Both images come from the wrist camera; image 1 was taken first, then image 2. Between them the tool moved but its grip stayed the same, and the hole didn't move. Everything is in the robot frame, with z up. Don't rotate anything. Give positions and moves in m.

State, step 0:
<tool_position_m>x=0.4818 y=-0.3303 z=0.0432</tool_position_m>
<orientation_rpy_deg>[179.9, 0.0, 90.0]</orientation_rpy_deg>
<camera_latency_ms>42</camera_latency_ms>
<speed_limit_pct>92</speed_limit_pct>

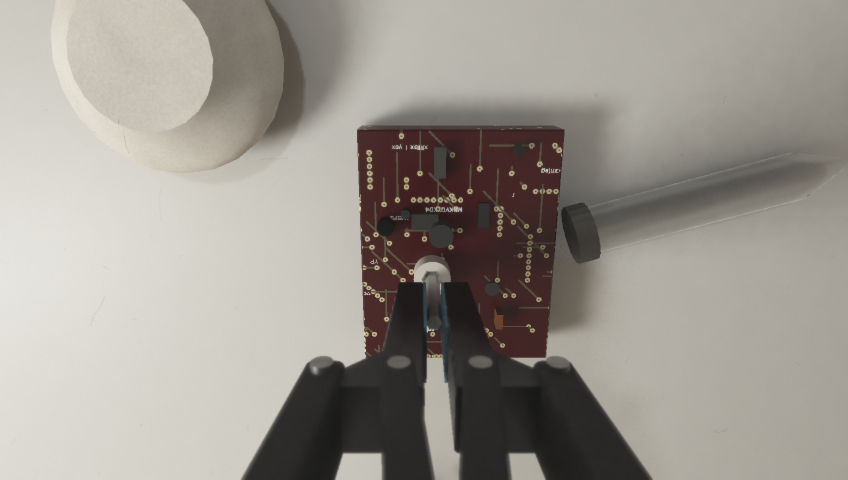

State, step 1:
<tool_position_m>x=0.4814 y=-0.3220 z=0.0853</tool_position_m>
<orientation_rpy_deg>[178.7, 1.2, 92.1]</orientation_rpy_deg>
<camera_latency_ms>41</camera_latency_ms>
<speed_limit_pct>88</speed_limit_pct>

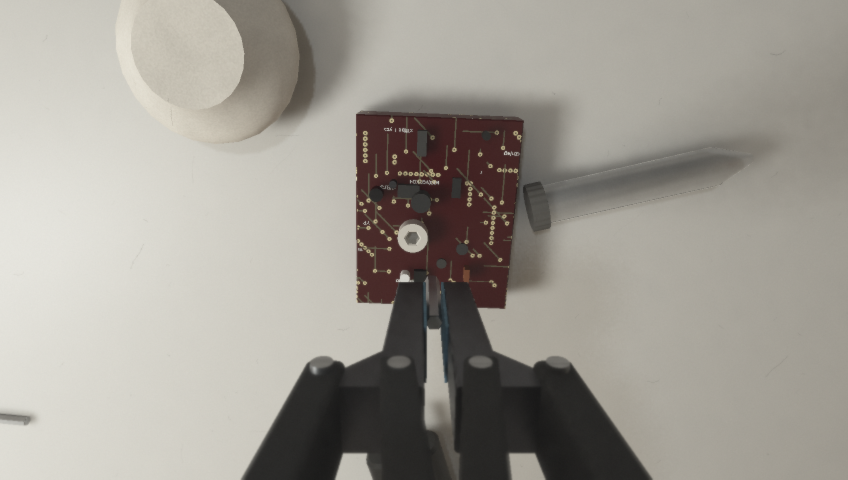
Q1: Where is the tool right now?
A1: x=0.4814 y=-0.3220 z=0.0853
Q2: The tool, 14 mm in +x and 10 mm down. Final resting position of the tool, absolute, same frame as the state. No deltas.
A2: x=0.4954 y=-0.3220 z=0.0753
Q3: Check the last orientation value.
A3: [178.7, 1.2, 92.1]
